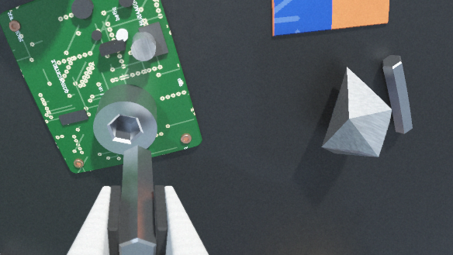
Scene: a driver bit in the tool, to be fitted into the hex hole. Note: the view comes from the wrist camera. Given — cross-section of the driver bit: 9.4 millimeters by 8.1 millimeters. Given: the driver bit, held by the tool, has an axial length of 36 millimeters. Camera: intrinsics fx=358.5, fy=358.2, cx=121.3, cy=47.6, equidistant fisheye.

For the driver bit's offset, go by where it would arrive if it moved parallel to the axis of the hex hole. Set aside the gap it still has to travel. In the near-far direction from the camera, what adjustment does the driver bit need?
Move it nearer the camera.
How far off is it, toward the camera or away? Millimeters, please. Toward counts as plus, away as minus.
-2.5 mm
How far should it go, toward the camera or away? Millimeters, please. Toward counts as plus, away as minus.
+2.5 mm
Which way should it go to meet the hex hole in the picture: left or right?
Left
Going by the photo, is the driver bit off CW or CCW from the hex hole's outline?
It's off 17° CW.
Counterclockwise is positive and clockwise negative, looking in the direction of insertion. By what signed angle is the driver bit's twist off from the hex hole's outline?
-17°
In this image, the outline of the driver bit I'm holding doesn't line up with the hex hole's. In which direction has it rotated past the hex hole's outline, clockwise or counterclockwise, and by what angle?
Clockwise, 17°.
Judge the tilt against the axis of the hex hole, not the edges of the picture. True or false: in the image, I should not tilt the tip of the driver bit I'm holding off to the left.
True
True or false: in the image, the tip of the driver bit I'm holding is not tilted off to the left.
False
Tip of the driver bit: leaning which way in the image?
Left
